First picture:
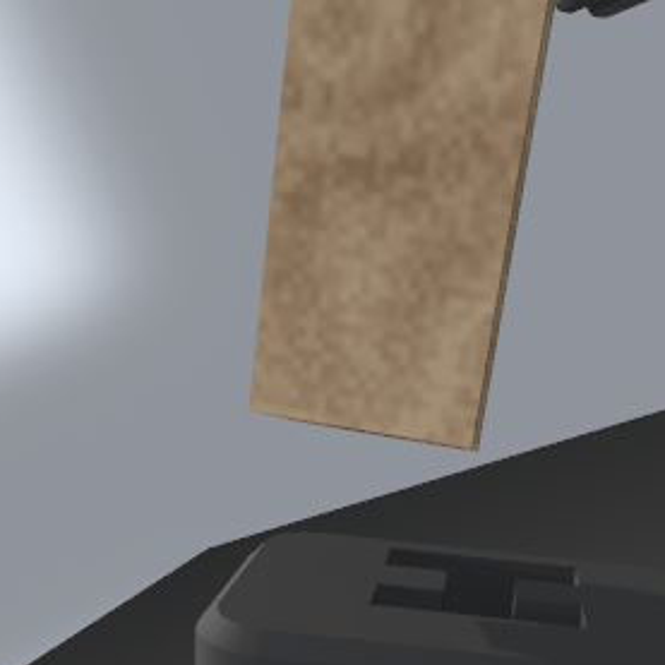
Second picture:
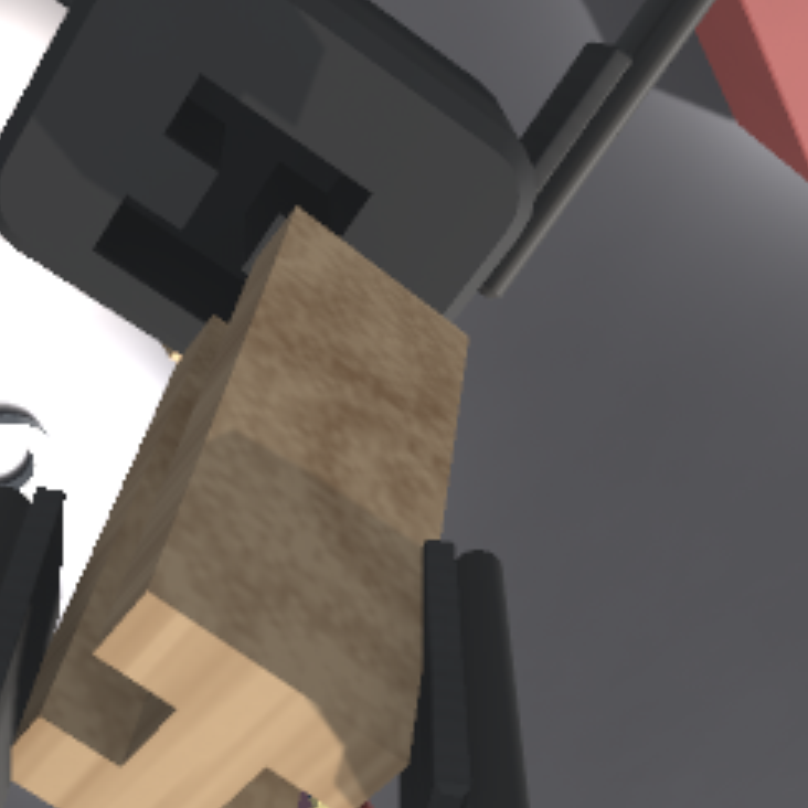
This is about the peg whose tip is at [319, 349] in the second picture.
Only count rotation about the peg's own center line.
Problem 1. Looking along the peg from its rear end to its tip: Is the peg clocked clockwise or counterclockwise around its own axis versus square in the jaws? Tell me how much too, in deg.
Clockwise, 28.4°
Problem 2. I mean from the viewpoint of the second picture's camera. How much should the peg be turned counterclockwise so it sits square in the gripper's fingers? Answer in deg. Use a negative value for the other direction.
28.4
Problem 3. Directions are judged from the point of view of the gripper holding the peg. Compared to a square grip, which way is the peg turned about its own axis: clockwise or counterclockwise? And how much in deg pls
Clockwise, 28.4°
